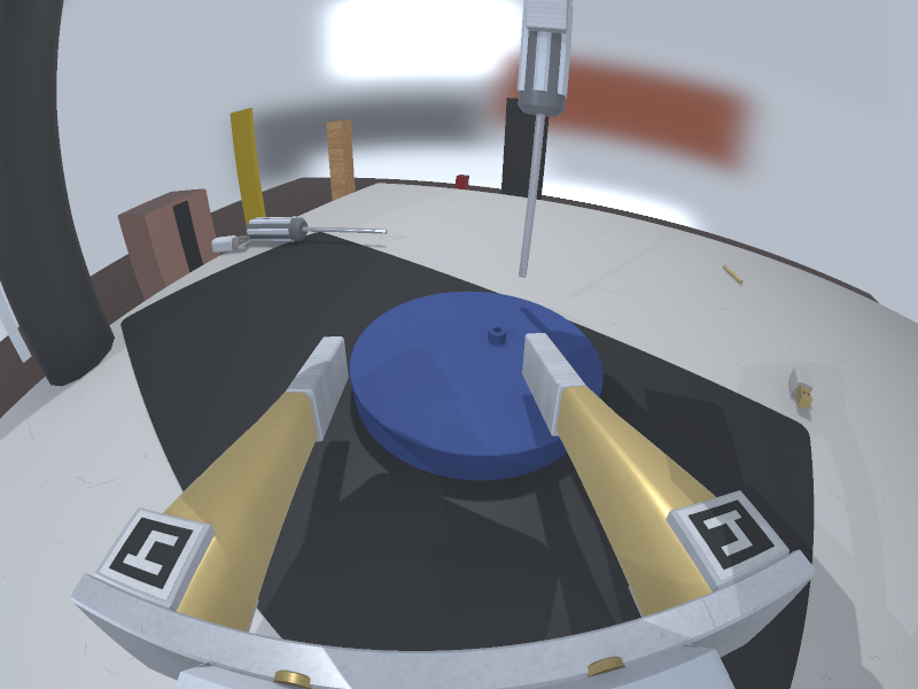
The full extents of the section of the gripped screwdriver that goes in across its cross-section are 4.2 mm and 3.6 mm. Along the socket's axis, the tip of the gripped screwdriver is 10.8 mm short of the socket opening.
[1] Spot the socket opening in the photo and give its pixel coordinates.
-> [497, 329]
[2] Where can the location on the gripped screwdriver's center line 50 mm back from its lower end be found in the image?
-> [534, 180]
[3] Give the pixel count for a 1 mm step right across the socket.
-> 2.2
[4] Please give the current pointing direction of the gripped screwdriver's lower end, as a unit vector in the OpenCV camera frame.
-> [-0.06, 0.87, 0.49]
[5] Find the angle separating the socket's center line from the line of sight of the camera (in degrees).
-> 56.3 degrees
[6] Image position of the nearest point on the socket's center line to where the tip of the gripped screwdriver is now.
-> [499, 309]
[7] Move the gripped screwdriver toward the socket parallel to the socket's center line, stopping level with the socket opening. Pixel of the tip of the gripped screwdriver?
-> [520, 294]
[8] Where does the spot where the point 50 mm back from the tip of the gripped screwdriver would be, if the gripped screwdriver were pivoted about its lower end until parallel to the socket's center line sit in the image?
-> [532, 181]
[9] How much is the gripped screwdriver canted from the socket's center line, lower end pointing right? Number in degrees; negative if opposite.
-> -1.1
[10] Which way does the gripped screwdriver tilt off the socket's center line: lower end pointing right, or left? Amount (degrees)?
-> Left, 1.1 degrees
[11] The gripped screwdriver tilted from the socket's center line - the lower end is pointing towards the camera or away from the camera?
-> Towards
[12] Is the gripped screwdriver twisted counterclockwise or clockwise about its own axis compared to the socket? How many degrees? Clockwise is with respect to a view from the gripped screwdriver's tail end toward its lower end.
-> Hard to tell from this view: somewhere between 39.0 degrees clockwise and 13.0 degrees counterclockwise. A closer look or another angle would help.
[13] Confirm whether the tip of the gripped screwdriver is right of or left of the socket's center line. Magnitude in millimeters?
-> Right, 9.0 mm
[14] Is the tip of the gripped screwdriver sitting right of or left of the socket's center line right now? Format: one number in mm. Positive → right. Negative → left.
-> 9.0
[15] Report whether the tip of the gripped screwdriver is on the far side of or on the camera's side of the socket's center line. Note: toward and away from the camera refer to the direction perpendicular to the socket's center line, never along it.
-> Far side
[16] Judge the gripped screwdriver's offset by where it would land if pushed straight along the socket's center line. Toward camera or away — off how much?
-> 36.0 mm away from the camera.
